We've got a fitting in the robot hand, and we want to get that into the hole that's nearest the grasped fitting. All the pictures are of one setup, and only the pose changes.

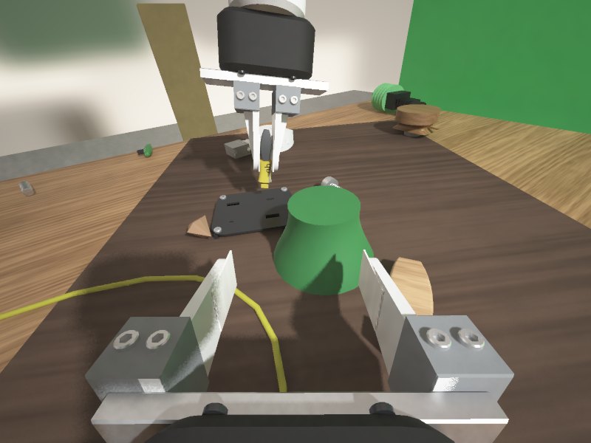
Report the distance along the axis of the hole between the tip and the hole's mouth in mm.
12.1 mm

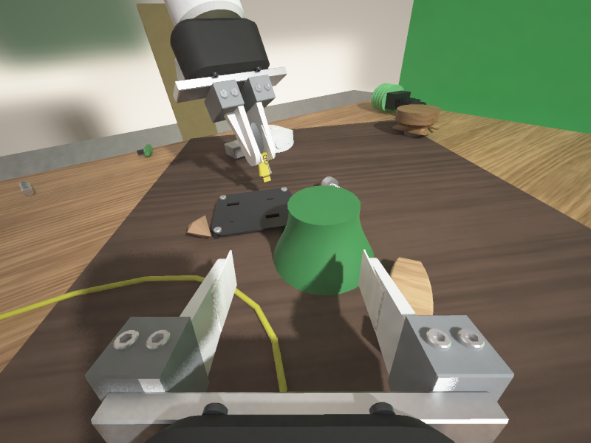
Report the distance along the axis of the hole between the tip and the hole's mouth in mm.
15.2 mm

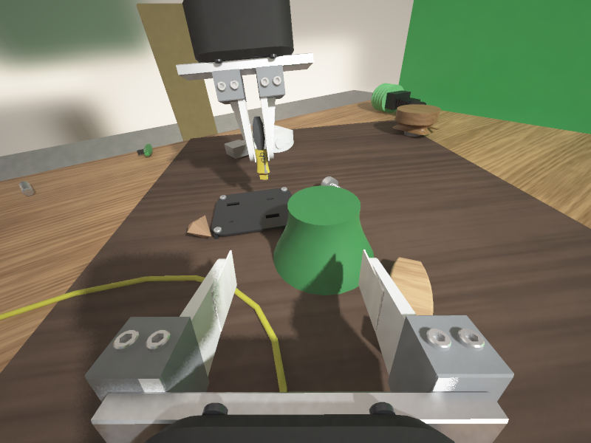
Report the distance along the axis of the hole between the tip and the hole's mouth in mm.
20.8 mm
